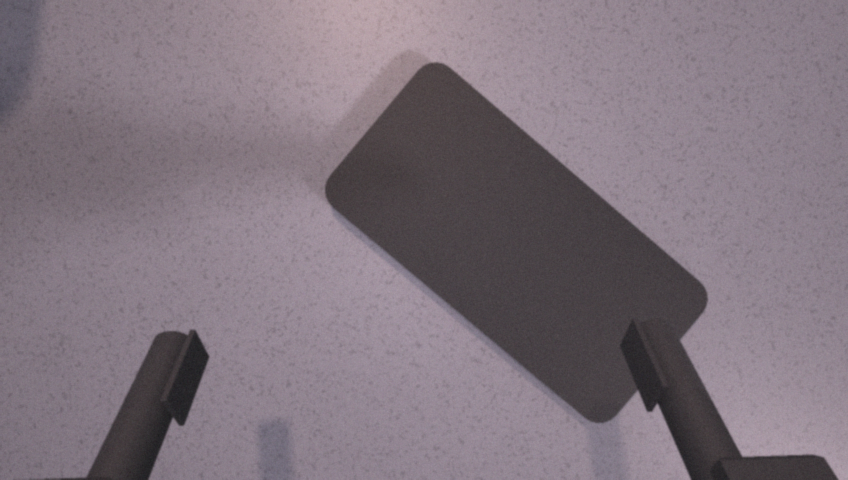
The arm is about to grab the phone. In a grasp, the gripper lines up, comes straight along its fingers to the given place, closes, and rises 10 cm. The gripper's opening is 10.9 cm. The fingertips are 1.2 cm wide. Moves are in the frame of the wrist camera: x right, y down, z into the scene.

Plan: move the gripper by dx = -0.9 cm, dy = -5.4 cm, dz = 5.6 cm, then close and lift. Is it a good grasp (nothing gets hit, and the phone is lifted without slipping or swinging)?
No
